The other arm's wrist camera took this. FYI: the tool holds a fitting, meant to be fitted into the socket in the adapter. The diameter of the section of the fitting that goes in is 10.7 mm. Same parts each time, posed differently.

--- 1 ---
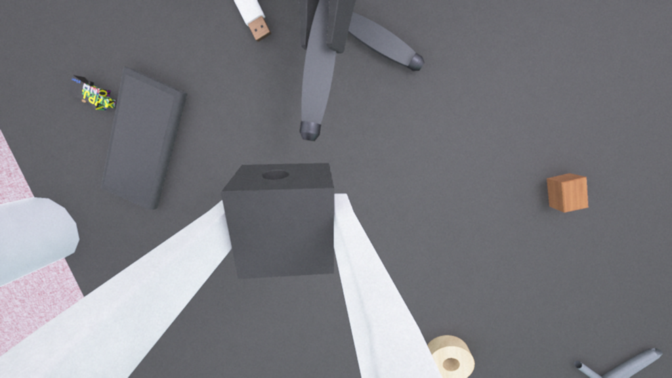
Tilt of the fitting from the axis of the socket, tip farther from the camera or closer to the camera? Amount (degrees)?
14 degrees closer
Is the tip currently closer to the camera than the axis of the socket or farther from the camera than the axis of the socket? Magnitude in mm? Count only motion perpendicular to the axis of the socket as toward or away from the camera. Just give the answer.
20 mm farther

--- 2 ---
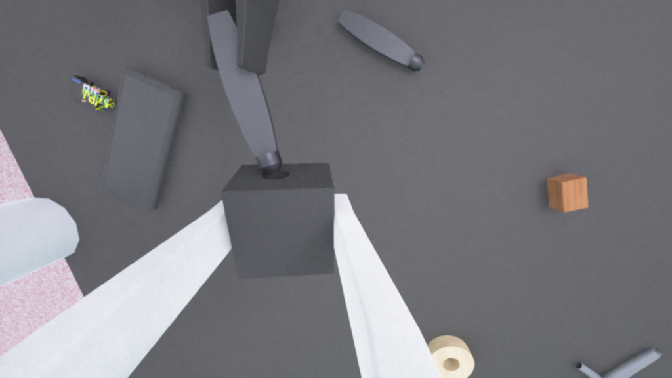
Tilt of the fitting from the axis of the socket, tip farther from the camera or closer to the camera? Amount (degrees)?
18 degrees closer
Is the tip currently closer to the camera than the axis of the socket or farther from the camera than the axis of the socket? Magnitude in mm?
1 mm closer

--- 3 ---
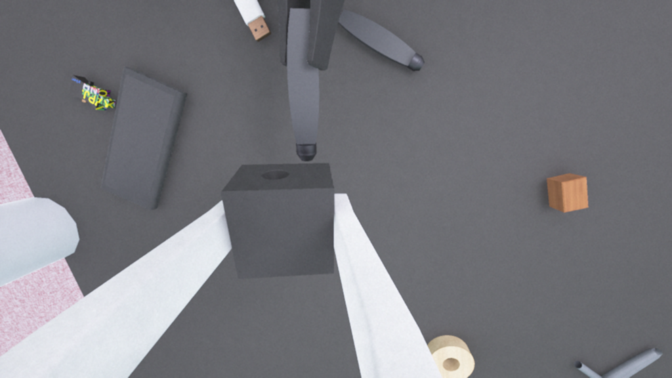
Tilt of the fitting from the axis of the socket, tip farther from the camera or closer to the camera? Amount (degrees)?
0 degrees
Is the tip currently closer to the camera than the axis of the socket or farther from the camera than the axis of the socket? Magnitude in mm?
20 mm farther

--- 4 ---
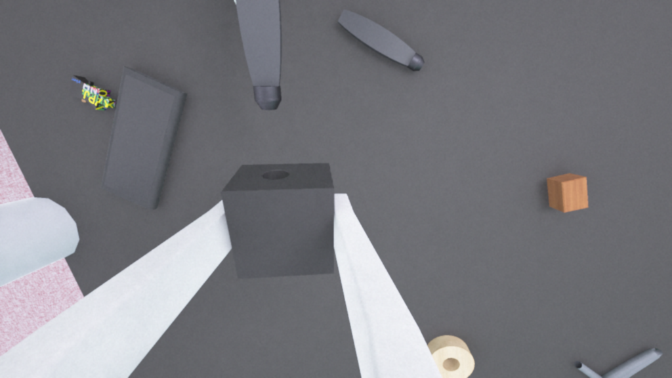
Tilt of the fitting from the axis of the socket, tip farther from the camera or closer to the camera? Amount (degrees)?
0 degrees
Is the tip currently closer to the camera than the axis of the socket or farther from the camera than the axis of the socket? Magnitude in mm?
0 mm

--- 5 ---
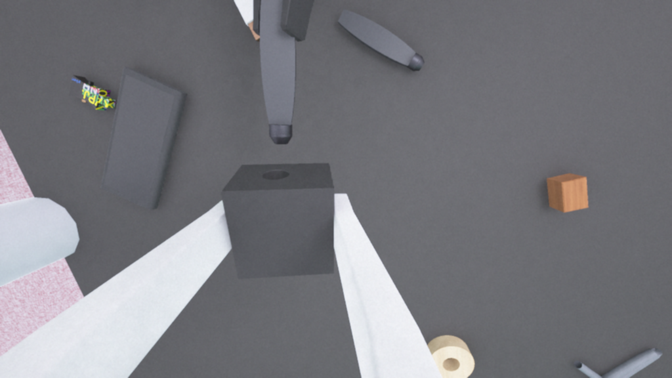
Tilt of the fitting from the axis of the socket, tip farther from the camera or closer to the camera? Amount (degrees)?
6 degrees closer
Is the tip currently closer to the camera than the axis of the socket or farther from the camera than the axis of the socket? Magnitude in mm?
9 mm farther
